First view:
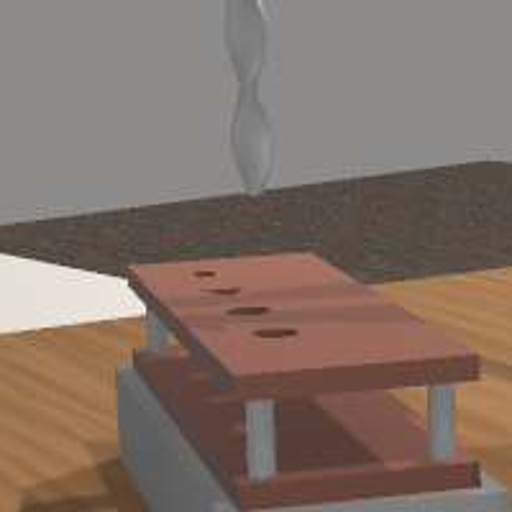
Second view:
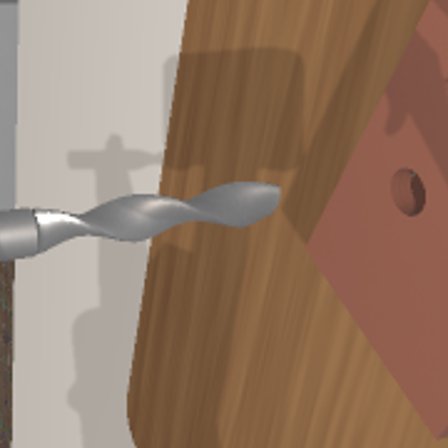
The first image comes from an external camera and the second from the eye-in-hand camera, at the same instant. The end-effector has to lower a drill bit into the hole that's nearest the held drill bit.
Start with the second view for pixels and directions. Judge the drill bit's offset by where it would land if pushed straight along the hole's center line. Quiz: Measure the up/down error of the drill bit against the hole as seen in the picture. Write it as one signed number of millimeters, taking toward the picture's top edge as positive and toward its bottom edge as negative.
+1.6 mm
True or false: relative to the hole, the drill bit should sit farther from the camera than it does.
False
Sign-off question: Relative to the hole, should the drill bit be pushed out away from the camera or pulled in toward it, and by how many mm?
In toward the camera, 3.0 mm
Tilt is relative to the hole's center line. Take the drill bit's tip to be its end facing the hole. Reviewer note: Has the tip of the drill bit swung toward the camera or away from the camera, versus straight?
The tip has swung 3° toward the camera.
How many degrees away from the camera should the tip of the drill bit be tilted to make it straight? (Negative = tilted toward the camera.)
3°
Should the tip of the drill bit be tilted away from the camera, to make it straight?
Yes
